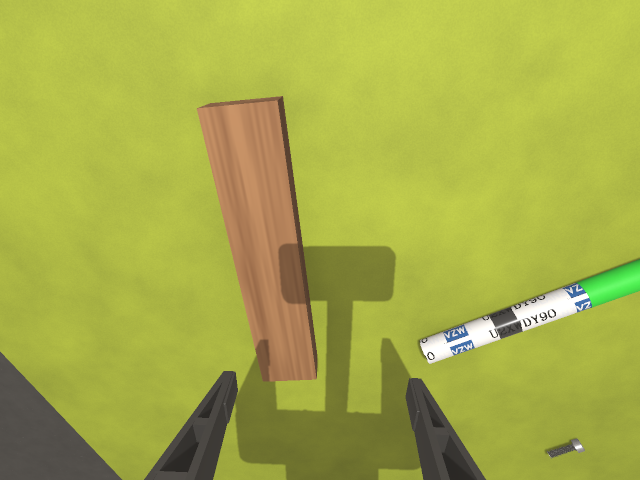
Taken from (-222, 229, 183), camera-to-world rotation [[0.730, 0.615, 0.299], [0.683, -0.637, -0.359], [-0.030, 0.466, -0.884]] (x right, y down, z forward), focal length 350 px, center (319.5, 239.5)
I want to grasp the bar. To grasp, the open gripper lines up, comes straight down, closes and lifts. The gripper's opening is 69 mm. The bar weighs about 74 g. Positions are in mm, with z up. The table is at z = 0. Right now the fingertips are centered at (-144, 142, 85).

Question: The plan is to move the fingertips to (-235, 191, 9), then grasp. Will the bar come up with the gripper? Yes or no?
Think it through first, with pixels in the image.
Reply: Open fingertips: (182, 101) and (329, 104)
Their height above the table: 9 mm
Way in: clear.
The fingers overlap it by 10 mm from their tips.
Width at the pads: 36 mm
Once gripped, the pads press on it head-on.
Weight: about 74 g
Center of mass: (271, 262), 86 mm horizontally from the middle of where it's gripped
The pads can hold that.
Answer: Yes

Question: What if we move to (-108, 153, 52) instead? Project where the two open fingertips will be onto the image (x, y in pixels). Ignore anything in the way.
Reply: (321, 351) and (457, 356)

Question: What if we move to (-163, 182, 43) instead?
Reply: (277, 241) and (430, 246)
